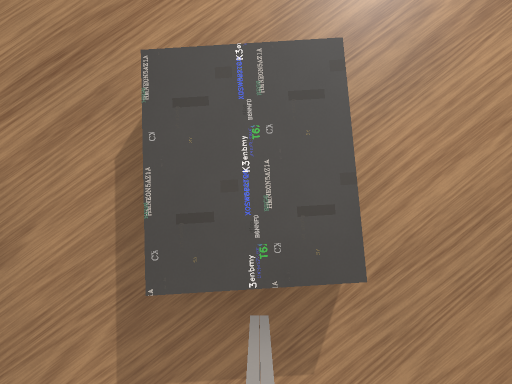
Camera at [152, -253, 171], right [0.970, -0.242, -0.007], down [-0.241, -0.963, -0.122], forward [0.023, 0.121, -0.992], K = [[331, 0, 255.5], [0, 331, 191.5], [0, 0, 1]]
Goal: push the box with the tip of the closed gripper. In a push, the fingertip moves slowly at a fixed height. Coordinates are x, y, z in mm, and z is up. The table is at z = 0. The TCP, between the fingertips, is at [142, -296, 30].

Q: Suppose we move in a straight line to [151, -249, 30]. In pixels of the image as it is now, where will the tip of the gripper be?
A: [251, 224]

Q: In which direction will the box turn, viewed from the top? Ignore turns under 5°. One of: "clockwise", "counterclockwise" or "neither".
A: neither

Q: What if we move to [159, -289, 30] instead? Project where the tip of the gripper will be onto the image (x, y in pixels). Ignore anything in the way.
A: [294, 314]
